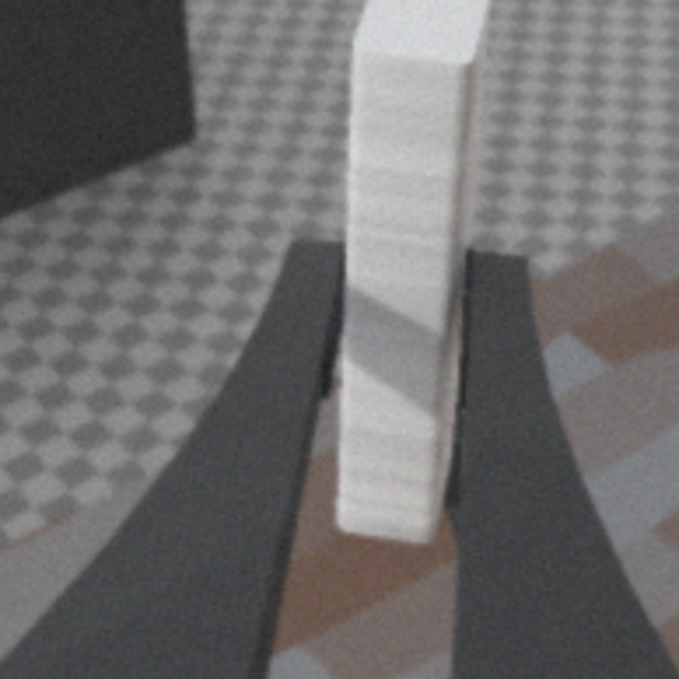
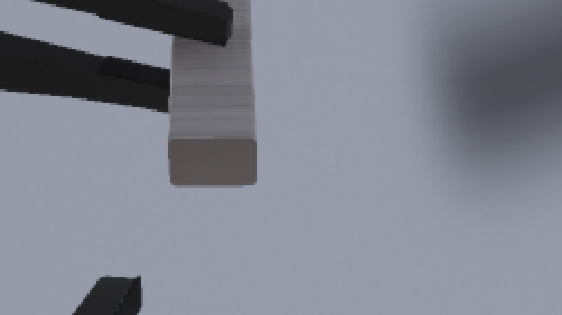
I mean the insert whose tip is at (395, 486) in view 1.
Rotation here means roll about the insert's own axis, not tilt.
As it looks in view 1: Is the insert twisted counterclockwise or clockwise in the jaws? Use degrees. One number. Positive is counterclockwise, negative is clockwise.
-6
